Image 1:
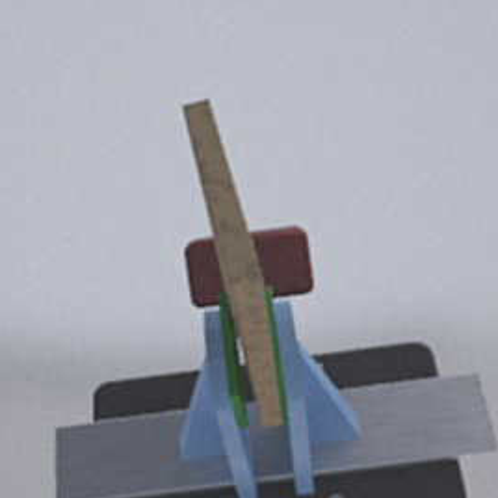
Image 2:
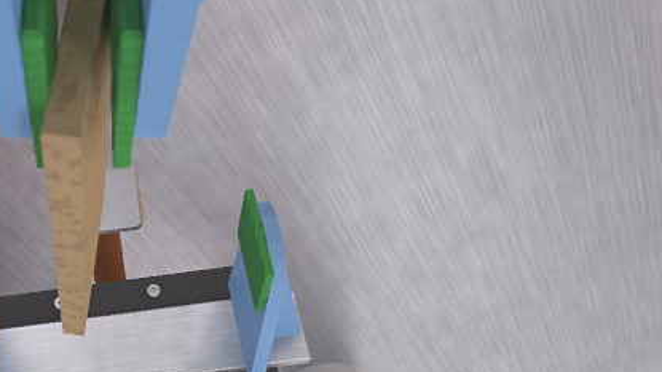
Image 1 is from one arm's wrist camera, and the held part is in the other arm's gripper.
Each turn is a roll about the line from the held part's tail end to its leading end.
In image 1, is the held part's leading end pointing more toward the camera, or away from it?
Toward

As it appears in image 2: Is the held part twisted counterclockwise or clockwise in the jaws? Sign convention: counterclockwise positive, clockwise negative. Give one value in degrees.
-8
